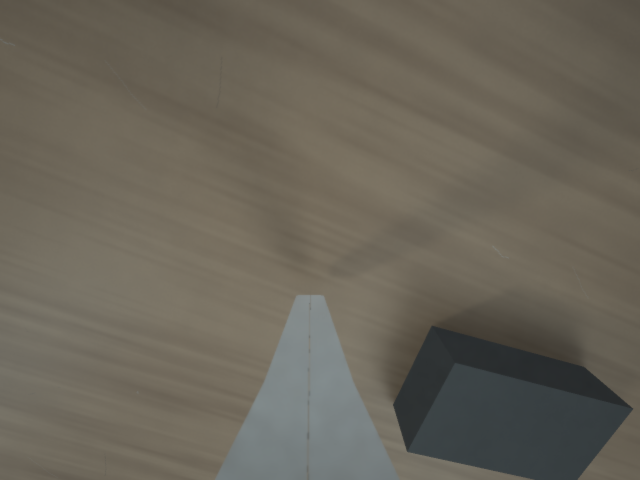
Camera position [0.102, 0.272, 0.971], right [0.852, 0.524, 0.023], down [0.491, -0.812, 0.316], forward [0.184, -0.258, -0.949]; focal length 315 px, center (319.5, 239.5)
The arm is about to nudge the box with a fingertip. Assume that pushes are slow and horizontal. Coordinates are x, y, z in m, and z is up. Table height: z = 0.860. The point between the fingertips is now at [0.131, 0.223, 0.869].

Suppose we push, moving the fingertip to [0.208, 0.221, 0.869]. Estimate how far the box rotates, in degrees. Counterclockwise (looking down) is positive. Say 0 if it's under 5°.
0

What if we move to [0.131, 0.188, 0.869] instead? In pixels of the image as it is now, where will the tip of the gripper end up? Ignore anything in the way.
[264, 367]
